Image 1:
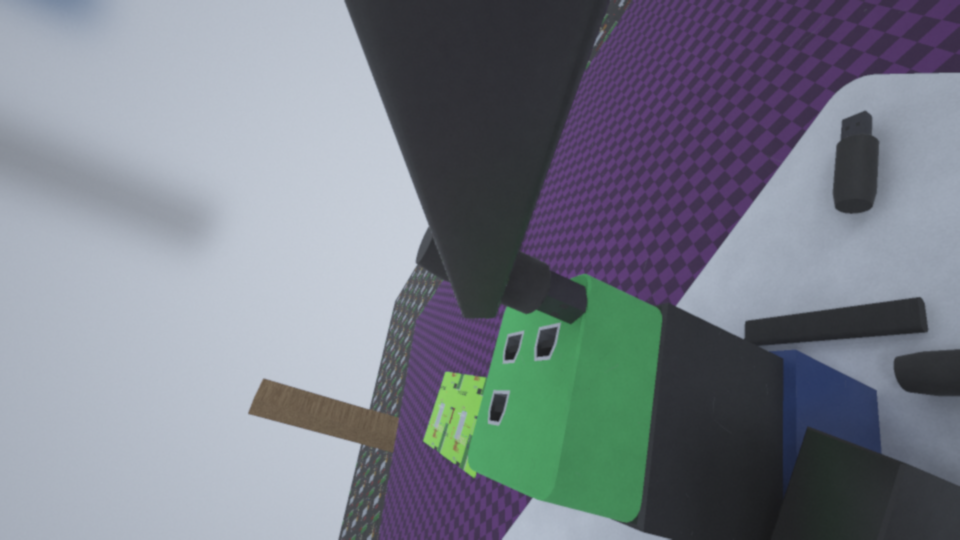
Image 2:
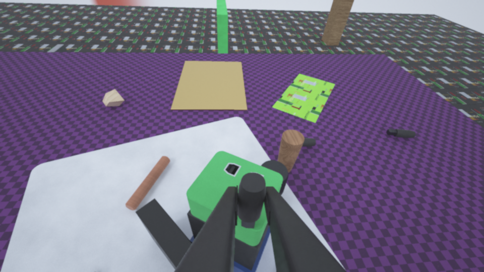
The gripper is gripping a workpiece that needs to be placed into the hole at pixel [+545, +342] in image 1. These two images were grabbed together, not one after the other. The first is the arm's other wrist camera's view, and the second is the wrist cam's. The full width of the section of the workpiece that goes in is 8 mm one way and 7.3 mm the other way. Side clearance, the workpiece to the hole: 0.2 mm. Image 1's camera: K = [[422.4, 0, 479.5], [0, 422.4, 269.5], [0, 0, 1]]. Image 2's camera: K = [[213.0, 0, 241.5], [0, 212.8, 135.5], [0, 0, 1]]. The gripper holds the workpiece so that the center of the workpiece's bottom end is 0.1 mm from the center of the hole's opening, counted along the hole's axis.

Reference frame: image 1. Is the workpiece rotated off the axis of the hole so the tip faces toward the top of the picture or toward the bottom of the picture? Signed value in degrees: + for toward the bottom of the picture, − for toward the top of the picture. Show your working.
Tip at [577, 307]
30 mm back along its center line: [469, 259]
If it were straight, that would be at [469, 259]
The difference has a component of 0.0 px toward the top of the picture
At about 4.48 px/mm, that's 0.0 / 4.48 = 0.0 mm
Its rear end leans asin(0.0 / 30) = 0° that way
Answer: 0
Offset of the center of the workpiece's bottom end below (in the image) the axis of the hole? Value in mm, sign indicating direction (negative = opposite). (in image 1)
-11.3
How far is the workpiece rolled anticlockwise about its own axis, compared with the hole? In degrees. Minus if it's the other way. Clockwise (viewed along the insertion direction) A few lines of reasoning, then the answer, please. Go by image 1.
Across its tip, its midline runs from [567, 315] to [588, 298]
Matched to the hole, that would run from [567, 309] to [587, 304]
So it's rolled about 26° anticlockwise
Answer: +26
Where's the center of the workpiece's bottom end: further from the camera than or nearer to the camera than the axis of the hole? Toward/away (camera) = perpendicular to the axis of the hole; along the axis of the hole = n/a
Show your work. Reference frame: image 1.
Image 1: tip at [577, 307], hole at [545, 342]
Image 2: tip at [247, 221], hole at [243, 200]
Let g be the gap along the axis, d the offset away from image 1's camera, and s the offset downward in image 1
s ≈ -11.3 mm
In image 1 it looks -4.1 mm out along the axis: 0.87 g + 0.49 d + 0.03 s = -4.1
In image 2 it looks 3.6 mm across the axis (right is positive): 0.64 d - 0.77 s = 3.6
Solving: g = 0.2 mm, d = -8.0 mm
Answer: nearer
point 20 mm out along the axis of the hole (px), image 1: [479, 315]
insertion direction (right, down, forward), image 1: [0.87, 0.38, 0.31]
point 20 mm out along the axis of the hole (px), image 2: [245, 182]
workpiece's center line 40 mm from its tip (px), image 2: [253, 182]
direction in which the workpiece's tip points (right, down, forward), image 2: [-0.05, 0.72, 0.70]
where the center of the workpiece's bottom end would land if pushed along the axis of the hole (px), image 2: [247, 221]
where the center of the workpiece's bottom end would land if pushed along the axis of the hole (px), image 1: [577, 307]
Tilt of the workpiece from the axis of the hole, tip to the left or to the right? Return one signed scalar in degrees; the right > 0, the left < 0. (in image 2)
0
